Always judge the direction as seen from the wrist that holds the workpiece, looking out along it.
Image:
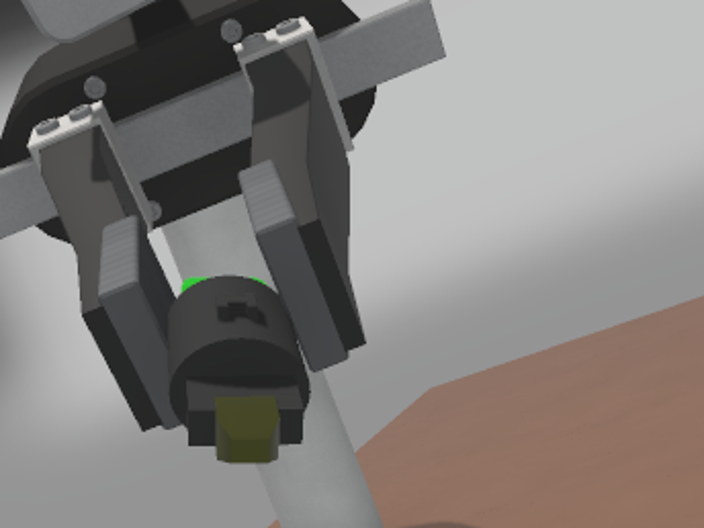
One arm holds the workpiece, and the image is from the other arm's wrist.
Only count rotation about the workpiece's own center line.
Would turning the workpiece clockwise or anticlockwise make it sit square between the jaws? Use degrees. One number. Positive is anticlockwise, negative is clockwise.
-23
